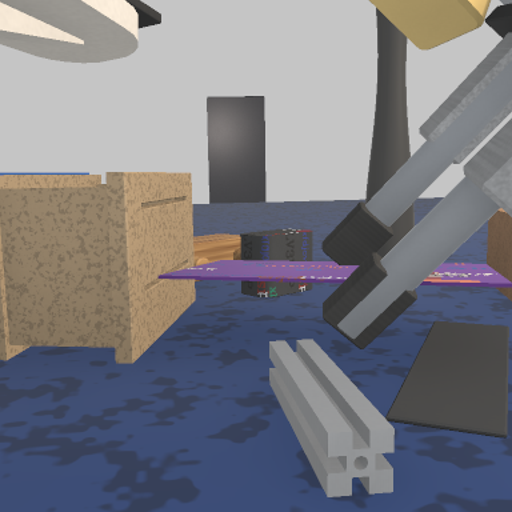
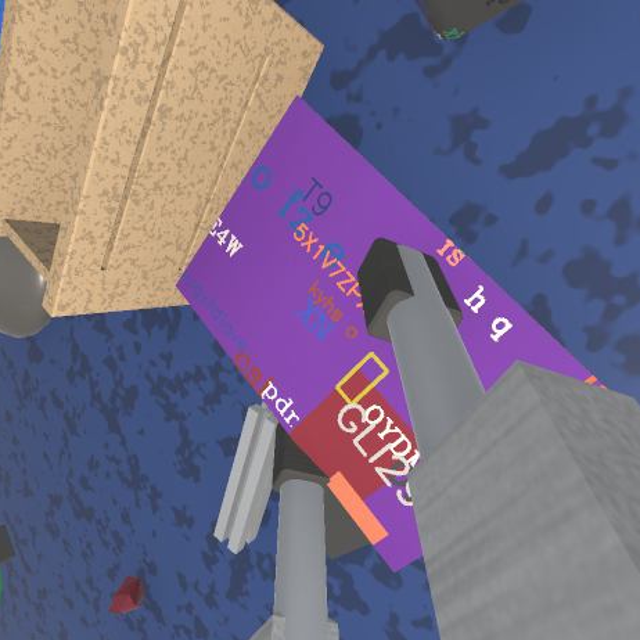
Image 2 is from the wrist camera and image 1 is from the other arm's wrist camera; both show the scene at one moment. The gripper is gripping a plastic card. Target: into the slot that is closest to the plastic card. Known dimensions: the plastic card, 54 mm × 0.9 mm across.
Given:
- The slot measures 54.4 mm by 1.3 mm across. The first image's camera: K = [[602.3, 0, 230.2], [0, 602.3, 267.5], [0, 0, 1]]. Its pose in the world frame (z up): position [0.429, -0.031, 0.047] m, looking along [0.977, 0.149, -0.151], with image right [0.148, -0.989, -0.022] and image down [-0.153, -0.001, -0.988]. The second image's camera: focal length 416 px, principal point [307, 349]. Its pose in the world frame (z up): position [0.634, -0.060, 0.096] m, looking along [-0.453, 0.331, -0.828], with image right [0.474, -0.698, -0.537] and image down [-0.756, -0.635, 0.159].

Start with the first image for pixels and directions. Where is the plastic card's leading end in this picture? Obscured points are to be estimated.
[193, 268]
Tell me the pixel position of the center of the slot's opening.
[170, 273]
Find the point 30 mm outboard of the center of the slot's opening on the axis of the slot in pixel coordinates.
[265, 273]
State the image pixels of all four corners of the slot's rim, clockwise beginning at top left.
[146, 286], [188, 259], [188, 263], [146, 291]
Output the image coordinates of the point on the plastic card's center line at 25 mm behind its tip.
[273, 269]
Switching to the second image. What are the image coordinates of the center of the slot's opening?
[218, 176]
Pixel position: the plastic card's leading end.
[229, 201]
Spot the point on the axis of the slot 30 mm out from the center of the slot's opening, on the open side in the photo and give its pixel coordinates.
[303, 244]
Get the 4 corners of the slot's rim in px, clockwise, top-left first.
[261, 60], [265, 63], [183, 267], [179, 267]
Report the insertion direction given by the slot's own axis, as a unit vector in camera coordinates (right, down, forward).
[-0.70, -0.64, 0.33]
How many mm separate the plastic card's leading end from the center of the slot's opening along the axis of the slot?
8.0 mm
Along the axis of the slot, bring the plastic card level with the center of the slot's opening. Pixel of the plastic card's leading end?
[208, 184]
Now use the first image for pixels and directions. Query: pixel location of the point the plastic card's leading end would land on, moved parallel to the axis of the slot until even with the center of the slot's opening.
[168, 268]
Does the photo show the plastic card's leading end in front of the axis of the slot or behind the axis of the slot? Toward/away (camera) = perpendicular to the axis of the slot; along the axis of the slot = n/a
in front
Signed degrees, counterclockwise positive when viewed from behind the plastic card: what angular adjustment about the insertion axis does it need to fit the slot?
+4
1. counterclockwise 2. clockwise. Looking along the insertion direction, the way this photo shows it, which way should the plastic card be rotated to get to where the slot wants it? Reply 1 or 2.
1
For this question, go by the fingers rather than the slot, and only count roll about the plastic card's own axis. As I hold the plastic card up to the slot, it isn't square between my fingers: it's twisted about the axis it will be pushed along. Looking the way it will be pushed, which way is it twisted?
Clockwise
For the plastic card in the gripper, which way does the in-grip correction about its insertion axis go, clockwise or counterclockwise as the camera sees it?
counterclockwise
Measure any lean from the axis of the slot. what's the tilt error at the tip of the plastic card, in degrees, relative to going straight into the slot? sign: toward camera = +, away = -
-8°
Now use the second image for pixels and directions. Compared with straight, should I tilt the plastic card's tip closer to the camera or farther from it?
Farther from the camera.
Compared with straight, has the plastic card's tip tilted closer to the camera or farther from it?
Closer to the camera.
